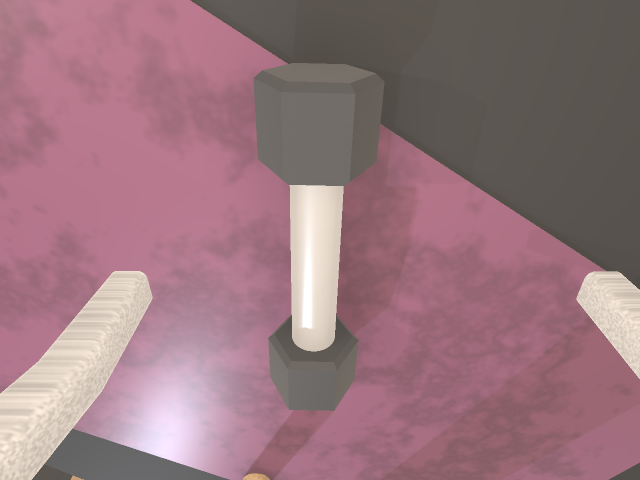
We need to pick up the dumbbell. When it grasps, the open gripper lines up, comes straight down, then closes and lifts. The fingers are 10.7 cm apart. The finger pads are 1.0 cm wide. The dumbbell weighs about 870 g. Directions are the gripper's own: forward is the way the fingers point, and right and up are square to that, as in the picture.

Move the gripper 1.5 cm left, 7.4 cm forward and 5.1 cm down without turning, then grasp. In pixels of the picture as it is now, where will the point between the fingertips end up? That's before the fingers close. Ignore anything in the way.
[313, 274]

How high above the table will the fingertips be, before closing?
3.7 cm

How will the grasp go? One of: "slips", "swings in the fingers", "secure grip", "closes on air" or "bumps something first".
closes on air

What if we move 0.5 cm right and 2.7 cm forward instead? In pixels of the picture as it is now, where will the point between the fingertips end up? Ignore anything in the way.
[373, 231]

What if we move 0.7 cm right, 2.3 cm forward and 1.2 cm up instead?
[384, 202]

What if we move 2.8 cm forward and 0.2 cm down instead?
[356, 235]

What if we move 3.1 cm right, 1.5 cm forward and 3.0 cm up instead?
[493, 150]

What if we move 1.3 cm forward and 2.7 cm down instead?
[355, 331]

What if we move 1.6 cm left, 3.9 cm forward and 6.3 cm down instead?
[310, 349]

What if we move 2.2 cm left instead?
[277, 287]

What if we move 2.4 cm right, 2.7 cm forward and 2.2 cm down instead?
[428, 287]
